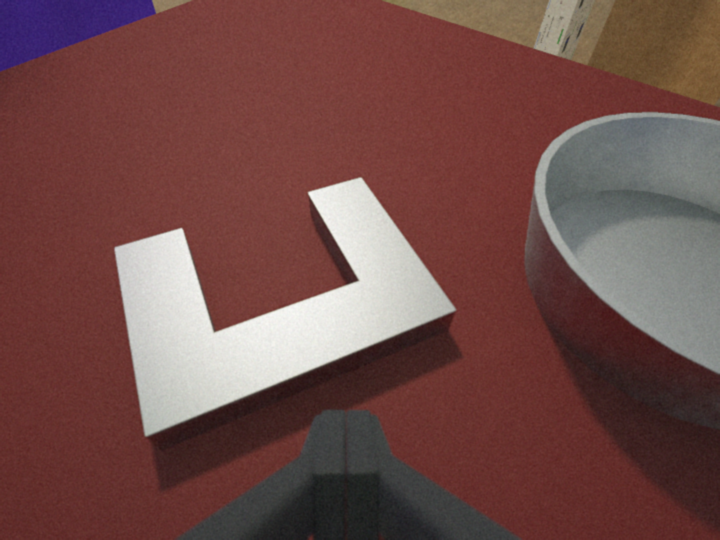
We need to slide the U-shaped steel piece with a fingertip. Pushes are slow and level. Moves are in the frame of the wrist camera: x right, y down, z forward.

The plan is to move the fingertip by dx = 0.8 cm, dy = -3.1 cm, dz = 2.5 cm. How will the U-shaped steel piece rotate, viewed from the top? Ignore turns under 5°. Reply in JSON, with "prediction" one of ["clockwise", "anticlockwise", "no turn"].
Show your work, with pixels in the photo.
The push goes from (346, 436) to (371, 321).
In the photo, it goes mostly up.
The center of mass is at (285, 302). Projected to the push's height, it's at (285, 297).
The push's line passes right of the center of mass.
Pushing up, right of the center of mass, turns it counterclockwise.
Answer: {"prediction": "anticlockwise"}

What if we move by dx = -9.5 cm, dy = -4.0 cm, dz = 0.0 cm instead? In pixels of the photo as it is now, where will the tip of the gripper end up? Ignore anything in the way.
(23, 299)
